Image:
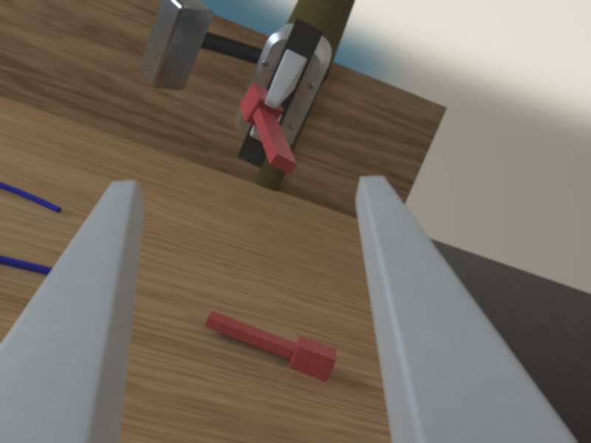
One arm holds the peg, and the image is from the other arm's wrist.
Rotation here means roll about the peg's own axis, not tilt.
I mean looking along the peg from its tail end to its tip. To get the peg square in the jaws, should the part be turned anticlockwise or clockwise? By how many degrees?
9° clockwise

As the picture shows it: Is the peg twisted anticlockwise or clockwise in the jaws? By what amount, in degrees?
9° clockwise

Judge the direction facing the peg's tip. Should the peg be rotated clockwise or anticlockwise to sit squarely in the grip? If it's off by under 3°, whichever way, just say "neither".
anticlockwise

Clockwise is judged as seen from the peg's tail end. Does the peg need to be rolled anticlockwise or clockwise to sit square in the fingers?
clockwise
